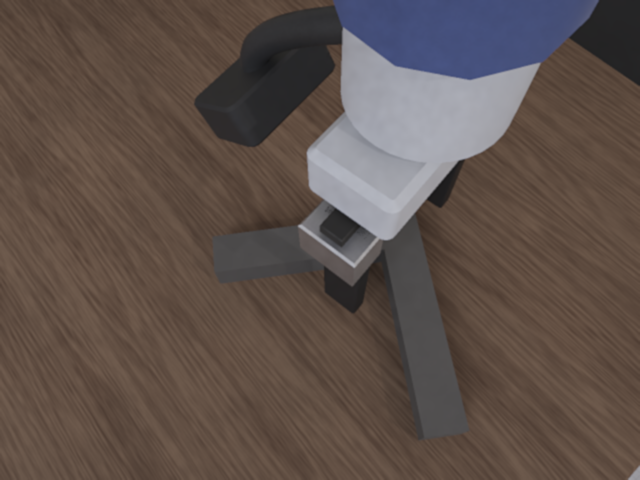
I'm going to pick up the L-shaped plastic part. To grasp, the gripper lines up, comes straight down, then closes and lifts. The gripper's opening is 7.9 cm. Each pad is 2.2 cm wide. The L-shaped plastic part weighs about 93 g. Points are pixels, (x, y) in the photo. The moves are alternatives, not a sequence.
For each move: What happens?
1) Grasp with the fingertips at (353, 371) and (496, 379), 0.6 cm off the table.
It's held firmly, and lifts cleanly.
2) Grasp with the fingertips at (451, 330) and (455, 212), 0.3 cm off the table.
A finger hits the L-shaped plastic part on the way in.
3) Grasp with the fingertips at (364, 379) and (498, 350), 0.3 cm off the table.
It's held firmly, and lifts cleanly.
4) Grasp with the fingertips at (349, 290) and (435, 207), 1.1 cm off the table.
It's held firmly, and lifts cleanly.
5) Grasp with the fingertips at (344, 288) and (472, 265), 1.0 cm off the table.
It's held firmly, and lifts cleanly.
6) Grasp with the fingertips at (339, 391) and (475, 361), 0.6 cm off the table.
It's held firmly, and lifts cleanly.
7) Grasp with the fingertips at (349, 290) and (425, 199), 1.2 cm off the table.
It's held firmly, and lifts cleanly.
